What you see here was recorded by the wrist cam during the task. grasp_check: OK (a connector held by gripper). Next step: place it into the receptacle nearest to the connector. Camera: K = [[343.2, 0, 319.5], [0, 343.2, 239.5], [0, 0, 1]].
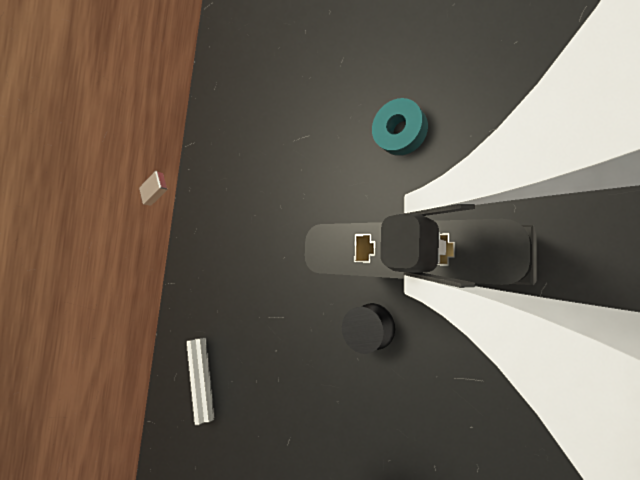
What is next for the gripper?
It's lined up and straight, so push it straight in.
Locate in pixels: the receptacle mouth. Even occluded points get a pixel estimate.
[438, 249]
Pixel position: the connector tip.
[430, 247]
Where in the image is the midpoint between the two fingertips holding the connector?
[409, 244]
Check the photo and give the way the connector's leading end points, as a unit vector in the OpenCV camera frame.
[0.55, 0.08, 0.83]
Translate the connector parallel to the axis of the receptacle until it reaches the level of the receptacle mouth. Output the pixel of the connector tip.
[438, 249]
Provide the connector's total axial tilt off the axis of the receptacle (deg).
0
